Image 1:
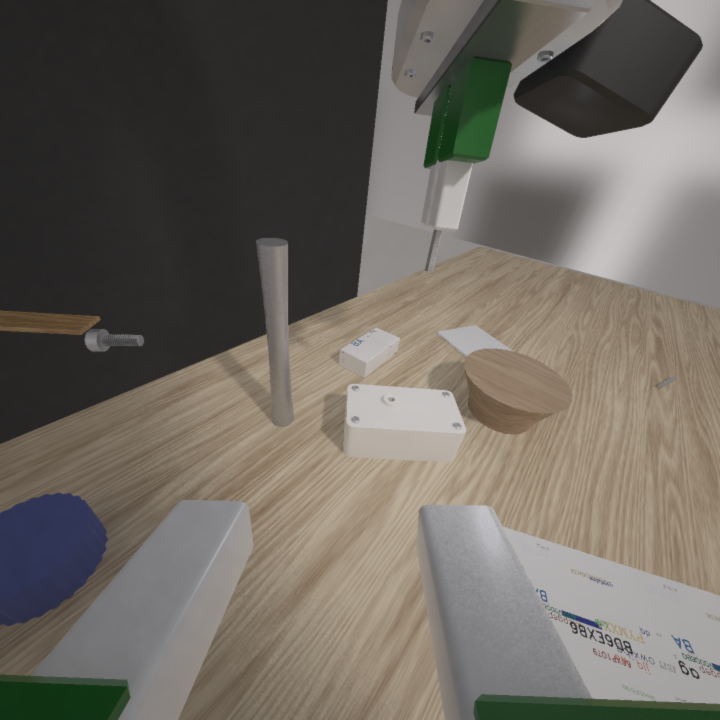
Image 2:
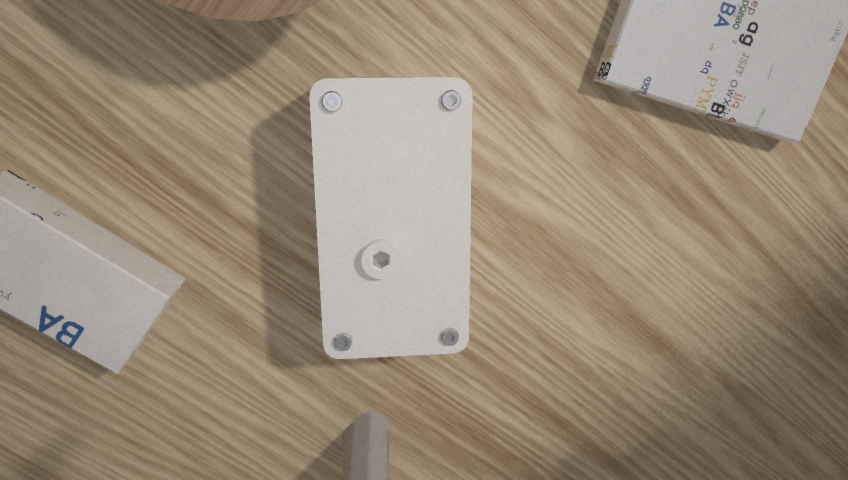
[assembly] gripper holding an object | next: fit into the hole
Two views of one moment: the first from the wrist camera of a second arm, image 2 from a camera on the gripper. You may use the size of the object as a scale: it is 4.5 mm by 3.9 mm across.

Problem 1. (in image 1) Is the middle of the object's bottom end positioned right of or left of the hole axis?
right
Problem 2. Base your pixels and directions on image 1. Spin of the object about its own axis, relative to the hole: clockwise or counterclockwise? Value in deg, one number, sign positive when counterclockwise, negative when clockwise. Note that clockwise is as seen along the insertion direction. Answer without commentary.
0.0
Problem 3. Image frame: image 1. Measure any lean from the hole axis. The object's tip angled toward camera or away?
toward
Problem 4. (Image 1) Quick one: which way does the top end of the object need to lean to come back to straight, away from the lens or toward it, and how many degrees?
Toward the lens, 2.0°
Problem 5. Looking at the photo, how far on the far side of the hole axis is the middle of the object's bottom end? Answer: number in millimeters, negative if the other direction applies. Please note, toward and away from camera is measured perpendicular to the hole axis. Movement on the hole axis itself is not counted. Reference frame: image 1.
5.0
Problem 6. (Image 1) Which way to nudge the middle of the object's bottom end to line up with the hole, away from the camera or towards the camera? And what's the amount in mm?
towards, 5.0 mm
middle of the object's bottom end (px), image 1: (428, 271)
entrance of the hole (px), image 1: (391, 398)
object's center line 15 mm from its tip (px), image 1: (435, 240)
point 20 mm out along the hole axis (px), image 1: (396, 375)
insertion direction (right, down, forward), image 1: [-0.10, 0.81, 0.57]
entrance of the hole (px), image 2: (380, 260)
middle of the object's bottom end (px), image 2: (371, 424)
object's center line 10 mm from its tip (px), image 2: (369, 476)
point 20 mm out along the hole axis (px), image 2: (383, 286)
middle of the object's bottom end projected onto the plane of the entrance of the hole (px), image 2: (366, 238)
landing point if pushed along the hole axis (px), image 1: (399, 395)
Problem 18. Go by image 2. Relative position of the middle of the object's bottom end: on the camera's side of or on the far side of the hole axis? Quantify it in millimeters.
camera's side, 6.2 mm
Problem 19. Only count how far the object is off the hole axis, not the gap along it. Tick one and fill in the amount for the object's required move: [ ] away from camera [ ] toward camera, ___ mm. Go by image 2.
Away from camera, 6.2 mm
